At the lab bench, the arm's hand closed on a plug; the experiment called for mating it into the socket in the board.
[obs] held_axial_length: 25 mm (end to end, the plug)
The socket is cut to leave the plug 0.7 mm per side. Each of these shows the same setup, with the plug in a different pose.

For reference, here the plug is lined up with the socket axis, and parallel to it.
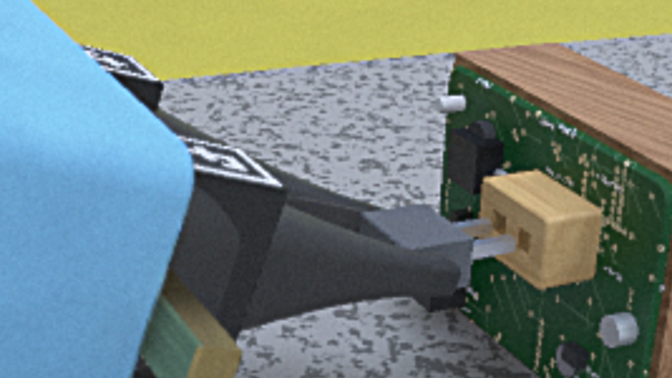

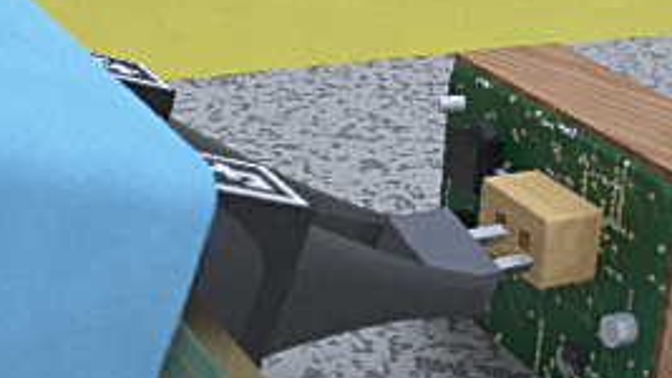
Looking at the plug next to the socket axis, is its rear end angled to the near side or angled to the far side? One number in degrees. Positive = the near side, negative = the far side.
9

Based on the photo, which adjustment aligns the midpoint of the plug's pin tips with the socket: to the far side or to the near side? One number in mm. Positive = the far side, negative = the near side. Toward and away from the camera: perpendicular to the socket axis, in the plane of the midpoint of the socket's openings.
6.1
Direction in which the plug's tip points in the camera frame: [0.85, -0.13, 0.51]

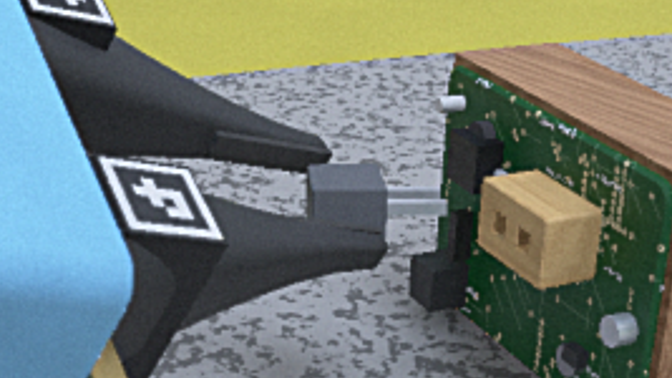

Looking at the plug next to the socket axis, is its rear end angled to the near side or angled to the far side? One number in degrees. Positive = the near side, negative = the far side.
-20

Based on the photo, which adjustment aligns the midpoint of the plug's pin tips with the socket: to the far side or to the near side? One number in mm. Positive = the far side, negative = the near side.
-5.5
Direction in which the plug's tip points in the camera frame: [1.00, 0.00, 0.02]
